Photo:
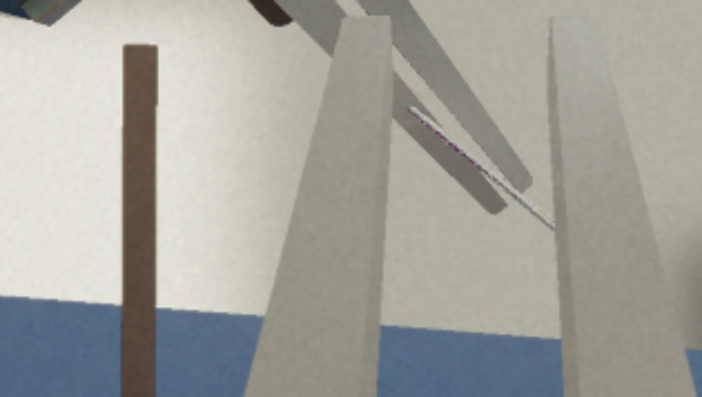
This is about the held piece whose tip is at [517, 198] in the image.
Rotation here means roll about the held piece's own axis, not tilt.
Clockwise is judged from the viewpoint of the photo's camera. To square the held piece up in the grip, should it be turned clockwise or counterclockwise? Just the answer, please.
Clockwise

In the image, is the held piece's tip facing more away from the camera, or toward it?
Toward
